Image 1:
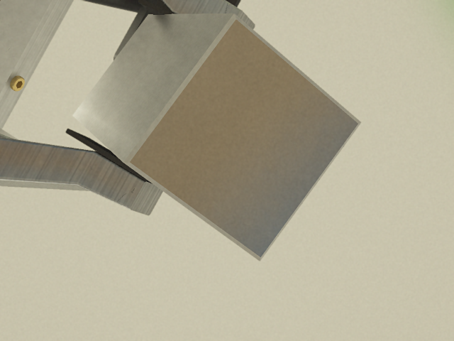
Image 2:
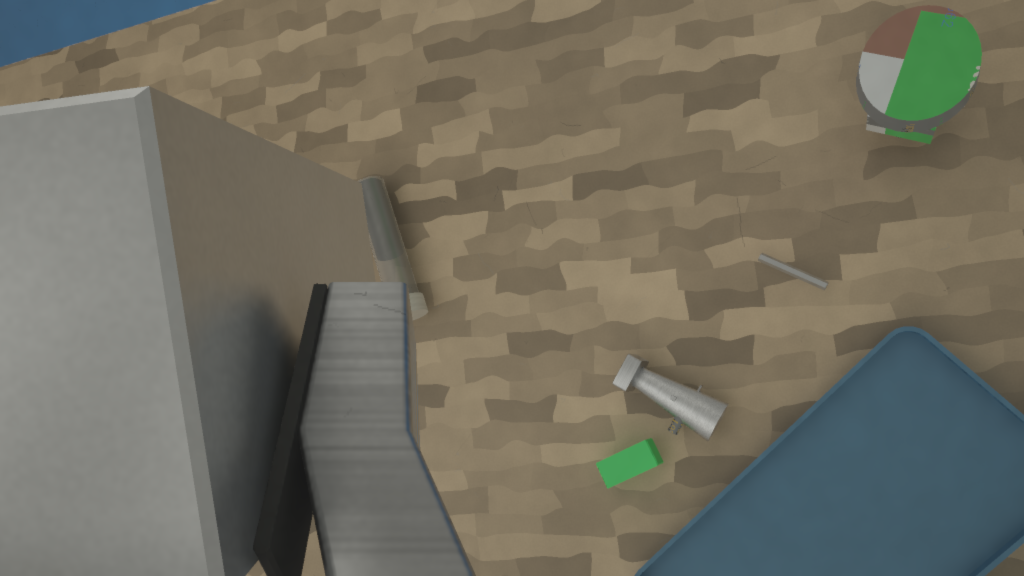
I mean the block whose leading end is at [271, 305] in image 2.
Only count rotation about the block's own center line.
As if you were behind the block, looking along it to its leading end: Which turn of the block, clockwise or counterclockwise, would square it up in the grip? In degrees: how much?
Clockwise, 8 deg
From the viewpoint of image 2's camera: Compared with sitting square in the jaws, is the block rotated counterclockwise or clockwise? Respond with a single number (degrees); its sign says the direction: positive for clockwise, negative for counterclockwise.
-8
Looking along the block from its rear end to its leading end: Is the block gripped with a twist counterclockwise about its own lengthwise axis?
Yes
